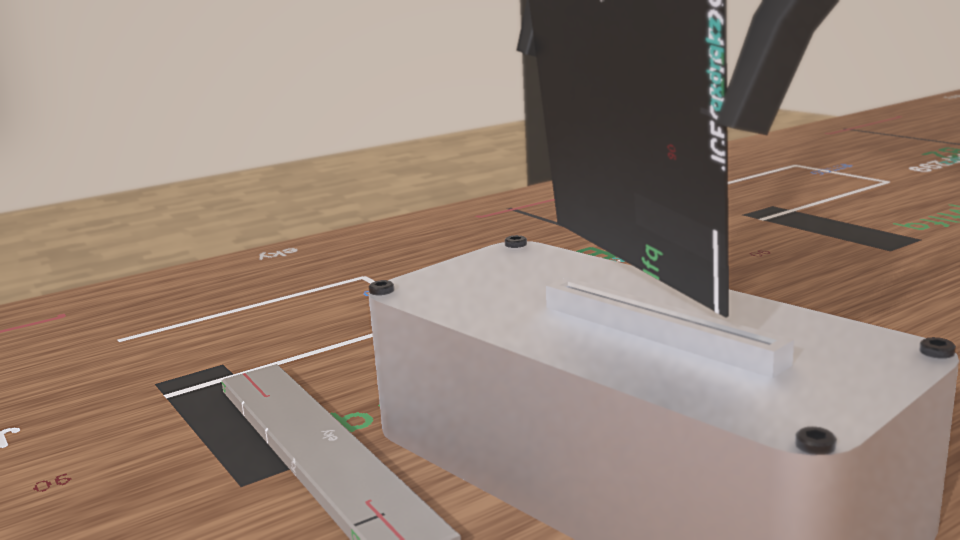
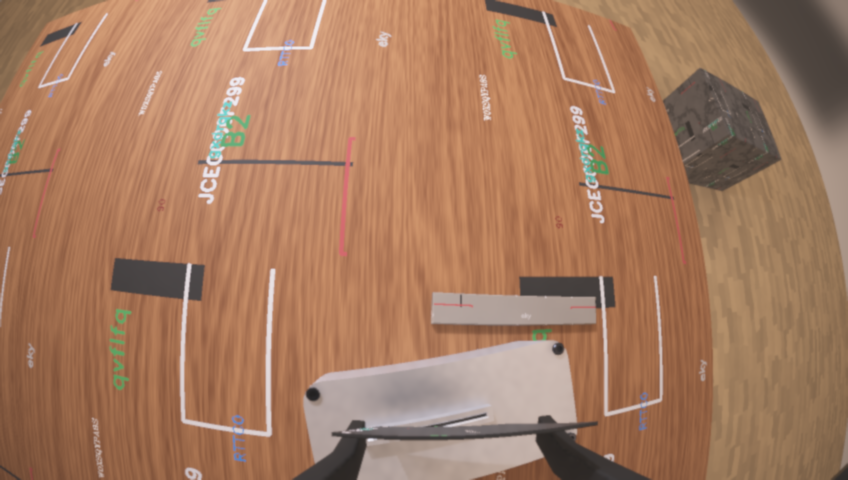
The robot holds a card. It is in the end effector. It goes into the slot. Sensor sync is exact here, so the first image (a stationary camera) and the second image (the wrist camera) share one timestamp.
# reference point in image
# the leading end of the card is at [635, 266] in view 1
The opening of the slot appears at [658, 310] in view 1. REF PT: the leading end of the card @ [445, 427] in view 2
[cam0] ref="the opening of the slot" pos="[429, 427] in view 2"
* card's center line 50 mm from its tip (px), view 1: [618, 51]
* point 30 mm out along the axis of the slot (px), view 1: [659, 177]
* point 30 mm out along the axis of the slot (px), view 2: [443, 446]
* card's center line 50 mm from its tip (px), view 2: [455, 431]
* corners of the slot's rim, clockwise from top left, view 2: [369, 435], [485, 413], [486, 416], [370, 439]
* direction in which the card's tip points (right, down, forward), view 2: [0.00, 0.48, 0.88]
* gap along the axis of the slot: 9.5 mm
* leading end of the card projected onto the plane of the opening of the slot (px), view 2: [440, 422]
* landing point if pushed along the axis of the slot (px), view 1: [635, 306]
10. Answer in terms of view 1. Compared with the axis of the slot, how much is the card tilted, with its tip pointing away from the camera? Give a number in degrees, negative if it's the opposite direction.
15.5
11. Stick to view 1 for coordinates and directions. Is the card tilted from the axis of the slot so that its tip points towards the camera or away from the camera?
away
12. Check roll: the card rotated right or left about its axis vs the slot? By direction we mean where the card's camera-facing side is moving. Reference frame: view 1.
left
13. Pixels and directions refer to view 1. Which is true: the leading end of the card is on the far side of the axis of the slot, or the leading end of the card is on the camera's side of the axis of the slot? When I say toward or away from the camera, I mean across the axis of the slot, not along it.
far side
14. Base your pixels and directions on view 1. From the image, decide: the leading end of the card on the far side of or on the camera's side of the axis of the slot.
far side
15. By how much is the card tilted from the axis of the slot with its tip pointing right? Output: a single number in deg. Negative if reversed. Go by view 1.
3.2
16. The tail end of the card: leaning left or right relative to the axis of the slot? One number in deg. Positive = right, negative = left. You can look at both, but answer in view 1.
-3.2
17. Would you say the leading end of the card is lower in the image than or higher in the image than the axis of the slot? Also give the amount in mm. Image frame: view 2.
higher, 2.2 mm
